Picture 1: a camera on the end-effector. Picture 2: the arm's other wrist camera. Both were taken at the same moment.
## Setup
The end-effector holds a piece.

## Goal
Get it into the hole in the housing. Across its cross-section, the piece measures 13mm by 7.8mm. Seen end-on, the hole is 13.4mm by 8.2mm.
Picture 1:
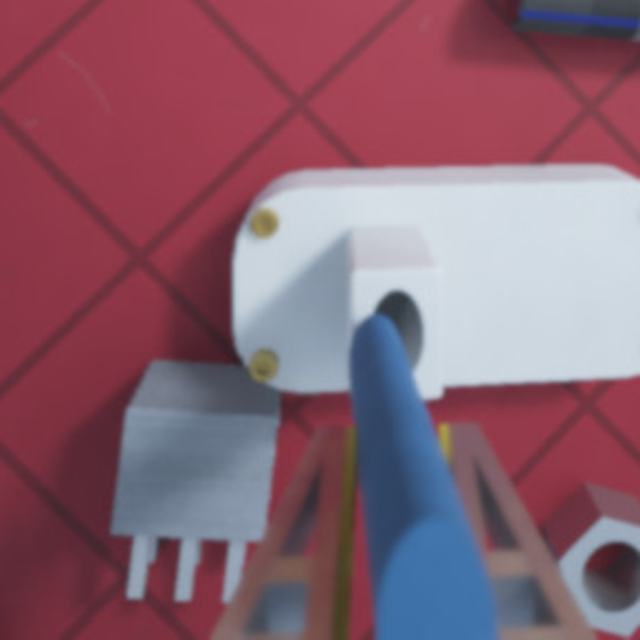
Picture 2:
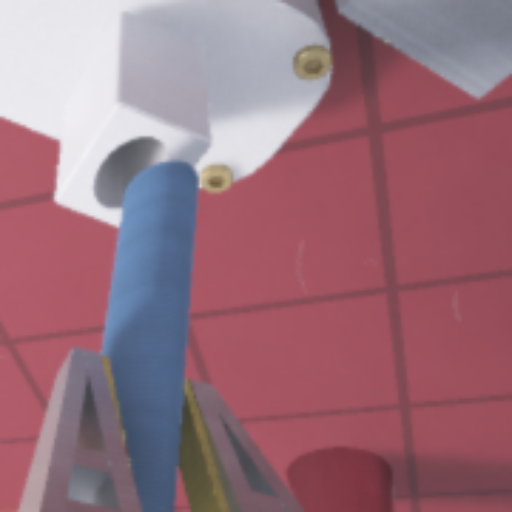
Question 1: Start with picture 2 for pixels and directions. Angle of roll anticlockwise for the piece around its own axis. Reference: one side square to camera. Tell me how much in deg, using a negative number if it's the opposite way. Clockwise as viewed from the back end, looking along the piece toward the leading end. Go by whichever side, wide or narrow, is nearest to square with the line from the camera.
-25
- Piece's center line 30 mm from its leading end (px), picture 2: (135,412)
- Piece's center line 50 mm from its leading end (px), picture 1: (426,584)
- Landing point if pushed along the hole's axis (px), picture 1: (374,351)
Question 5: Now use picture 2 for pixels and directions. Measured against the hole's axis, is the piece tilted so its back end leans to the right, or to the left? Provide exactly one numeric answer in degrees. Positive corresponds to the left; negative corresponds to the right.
5
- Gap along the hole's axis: 3.8 mm
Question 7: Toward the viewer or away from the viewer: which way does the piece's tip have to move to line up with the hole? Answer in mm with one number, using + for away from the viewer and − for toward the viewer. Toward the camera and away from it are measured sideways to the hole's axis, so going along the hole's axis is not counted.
0.2
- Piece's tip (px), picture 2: (160,192)
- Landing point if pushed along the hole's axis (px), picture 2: (159,172)
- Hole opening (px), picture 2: (129,174)
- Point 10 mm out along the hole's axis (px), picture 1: (403,370)
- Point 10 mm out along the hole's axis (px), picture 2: (128,228)
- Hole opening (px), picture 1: (396,336)
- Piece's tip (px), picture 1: (376,364)
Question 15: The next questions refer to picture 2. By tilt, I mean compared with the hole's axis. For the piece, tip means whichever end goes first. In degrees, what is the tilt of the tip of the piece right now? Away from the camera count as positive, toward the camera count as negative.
-8°
